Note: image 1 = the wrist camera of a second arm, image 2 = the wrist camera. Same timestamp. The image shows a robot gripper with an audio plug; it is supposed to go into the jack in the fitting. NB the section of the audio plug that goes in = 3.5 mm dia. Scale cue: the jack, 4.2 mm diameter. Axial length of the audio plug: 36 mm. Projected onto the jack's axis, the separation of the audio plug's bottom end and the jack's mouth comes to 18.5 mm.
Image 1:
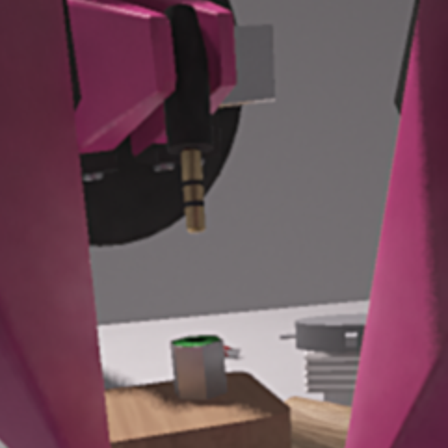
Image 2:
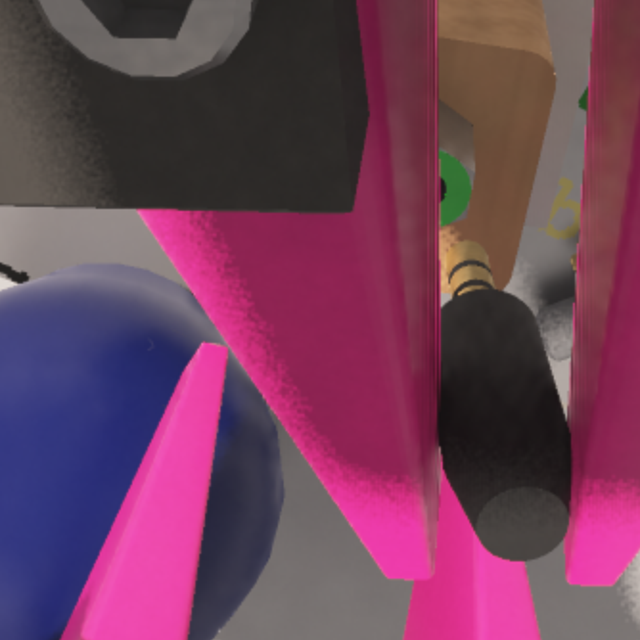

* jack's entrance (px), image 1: [196, 340]
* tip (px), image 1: [196, 232]
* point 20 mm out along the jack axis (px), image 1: [185, 225]
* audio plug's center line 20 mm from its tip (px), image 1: [187, 112]
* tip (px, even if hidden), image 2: [465, 257]
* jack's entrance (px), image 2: [424, 189]
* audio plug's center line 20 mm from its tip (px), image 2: [492, 381]
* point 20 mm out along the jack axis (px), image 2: [423, 310]
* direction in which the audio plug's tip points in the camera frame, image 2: [-0.09, -0.51, 0.85]
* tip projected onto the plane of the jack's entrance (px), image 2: [461, 149]
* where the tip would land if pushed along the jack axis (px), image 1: [205, 333]
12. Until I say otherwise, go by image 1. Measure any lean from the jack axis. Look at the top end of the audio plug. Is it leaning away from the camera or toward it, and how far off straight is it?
Away from the camera, 9 degrees
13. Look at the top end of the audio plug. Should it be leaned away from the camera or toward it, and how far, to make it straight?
Toward the camera, 9 degrees
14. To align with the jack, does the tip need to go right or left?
left
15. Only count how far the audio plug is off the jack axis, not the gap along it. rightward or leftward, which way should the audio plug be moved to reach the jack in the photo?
leftward
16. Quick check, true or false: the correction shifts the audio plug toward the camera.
True
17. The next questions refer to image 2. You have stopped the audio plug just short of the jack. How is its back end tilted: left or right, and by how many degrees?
Right, 4°
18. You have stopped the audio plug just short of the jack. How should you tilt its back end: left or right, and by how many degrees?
Left, 4°
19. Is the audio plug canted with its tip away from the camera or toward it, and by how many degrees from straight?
Tip away from the camera, 8°
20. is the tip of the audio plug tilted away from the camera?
yes
